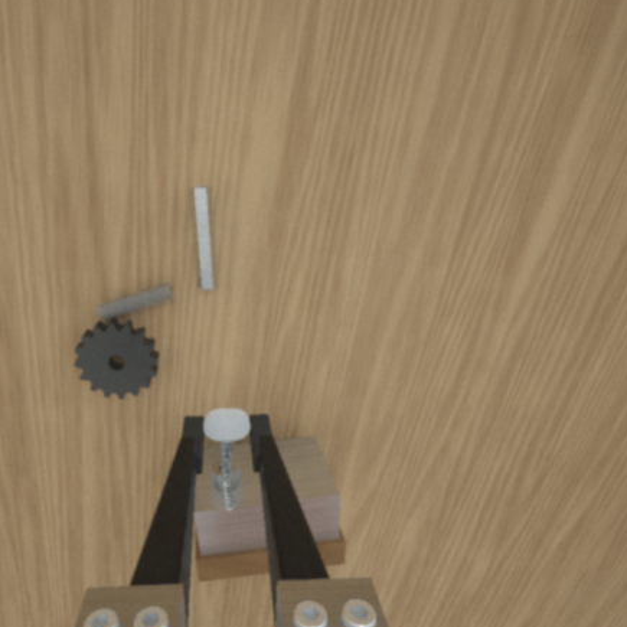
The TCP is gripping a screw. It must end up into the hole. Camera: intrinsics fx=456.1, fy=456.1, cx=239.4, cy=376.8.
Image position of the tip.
(228, 506)
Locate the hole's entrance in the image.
(224, 467)
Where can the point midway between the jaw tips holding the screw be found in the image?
(226, 423)
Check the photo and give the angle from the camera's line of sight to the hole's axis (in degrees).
53°
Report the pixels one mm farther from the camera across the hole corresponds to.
1.4
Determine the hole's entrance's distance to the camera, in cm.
20.2 cm
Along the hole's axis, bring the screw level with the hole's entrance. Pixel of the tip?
(228, 507)
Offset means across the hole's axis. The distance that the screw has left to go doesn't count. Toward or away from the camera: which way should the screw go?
Away from the camera
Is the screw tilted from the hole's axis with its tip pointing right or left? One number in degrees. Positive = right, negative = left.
-4
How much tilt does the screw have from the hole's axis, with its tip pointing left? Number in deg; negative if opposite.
4
